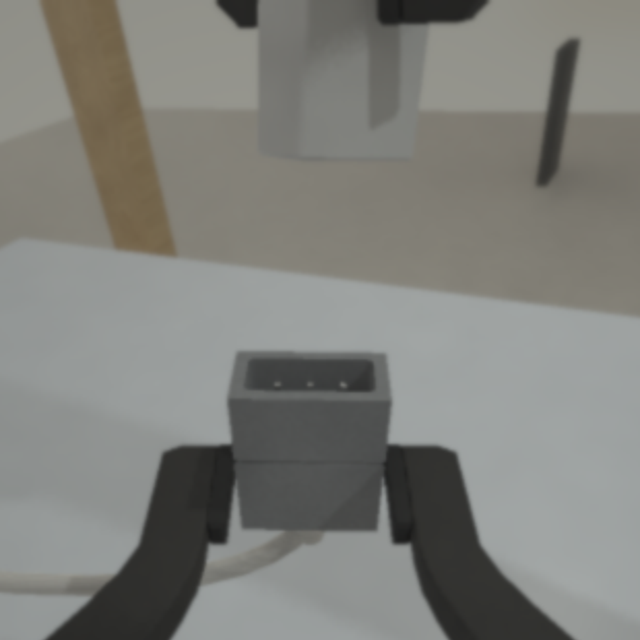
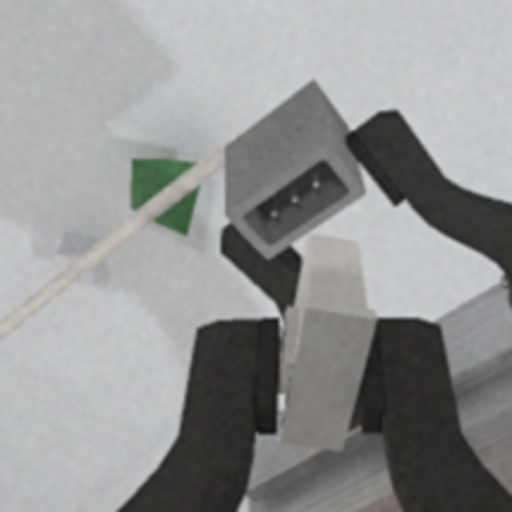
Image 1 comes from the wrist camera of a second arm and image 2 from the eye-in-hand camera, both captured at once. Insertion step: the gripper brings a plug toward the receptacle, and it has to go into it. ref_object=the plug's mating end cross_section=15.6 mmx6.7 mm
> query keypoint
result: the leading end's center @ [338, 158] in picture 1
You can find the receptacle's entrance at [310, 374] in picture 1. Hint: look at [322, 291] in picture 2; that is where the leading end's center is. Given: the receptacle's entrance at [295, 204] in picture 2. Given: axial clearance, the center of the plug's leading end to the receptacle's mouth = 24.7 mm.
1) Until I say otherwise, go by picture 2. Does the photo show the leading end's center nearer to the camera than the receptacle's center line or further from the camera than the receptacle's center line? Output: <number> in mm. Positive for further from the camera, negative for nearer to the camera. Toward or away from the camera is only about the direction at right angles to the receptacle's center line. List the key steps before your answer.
Picture 2: leading end at [322, 291], receptacle at [295, 204]
Picture 1: leading end at [338, 158], receptacle at [310, 374]
Let g be the gap along the axis, d the offset away from picture 2's camera, and s the offset to the right in picture 2
s ≈ 2.2 mm
In picture 2 it looks 11.4 mm out along the axis: 0.52 g + 0.85 d - 0.02 s = 11.4
In picture 1 it looks 20.9 mm out along the axis: 0.84 g - 0.47 d - 0.28 s = 20.9
Solving: g = 24.7 mm, d = -1.6 mm
=> -1.6

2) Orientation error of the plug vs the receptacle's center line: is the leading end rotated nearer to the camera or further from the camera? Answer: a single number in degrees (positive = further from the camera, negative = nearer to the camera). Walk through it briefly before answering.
If it were straight, the plug would be seen about 38° from end-on
It's seen about 26° from end-on
Its back end leans 38 - 26 = 12° nearer to the camera, so its leading end points further from the camera
=> +12

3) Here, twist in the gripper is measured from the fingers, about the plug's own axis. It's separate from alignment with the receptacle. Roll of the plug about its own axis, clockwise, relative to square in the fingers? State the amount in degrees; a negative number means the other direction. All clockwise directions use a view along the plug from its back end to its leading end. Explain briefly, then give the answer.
Across its leading end, its midline runs from [297, 287] to [347, 296]
Square in the fingers, that would run from [297, 292] to [348, 291]
So it's rolled about 11° clockwise
=> +11

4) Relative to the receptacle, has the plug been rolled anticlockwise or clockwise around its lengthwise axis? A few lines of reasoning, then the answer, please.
Across its leading end, its midline runs from [297, 287] to [347, 296]
Matched to the receptacle, that would run from [307, 272] to [337, 310]
So it's rolled about 44° anticlockwise
=> anticlockwise

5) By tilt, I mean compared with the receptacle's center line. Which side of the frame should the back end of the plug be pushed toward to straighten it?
Right

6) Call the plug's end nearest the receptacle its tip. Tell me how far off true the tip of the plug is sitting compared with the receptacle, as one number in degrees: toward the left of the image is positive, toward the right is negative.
-3°

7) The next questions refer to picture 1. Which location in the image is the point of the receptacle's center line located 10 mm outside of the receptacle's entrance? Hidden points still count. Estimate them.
[310, 299]

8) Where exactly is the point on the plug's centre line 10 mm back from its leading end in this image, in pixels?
[346, 31]

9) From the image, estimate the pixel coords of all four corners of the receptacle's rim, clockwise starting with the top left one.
[248, 357], [373, 359], [376, 392], [242, 390]

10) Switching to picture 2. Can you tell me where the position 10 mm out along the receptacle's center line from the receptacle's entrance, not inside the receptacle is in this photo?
[299, 240]

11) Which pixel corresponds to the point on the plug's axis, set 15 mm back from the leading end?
[324, 351]

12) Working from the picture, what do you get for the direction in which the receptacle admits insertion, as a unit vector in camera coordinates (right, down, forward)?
[-0.07, -0.70, 0.71]

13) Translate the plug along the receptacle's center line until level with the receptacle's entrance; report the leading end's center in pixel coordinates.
[308, 193]

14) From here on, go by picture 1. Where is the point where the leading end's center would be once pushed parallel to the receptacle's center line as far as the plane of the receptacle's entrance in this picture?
[331, 373]
